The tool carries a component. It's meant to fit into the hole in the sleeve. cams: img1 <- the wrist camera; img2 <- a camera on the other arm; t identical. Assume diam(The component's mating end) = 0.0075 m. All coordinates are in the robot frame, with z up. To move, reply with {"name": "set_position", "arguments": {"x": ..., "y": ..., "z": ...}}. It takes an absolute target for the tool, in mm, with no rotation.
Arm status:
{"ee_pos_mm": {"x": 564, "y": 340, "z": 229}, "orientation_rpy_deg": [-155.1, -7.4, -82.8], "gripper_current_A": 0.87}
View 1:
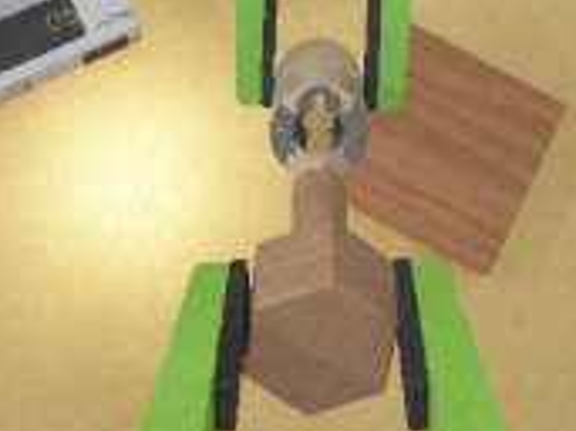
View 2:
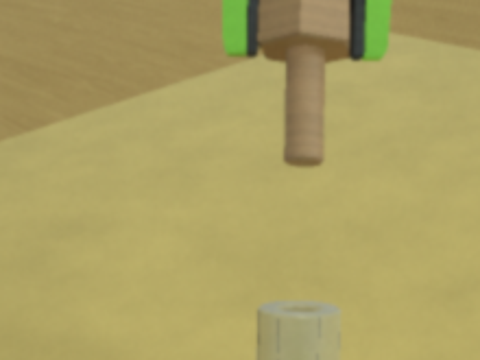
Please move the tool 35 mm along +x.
{"name": "set_position", "arguments": {"x": 599, "y": 340, "z": 229}}
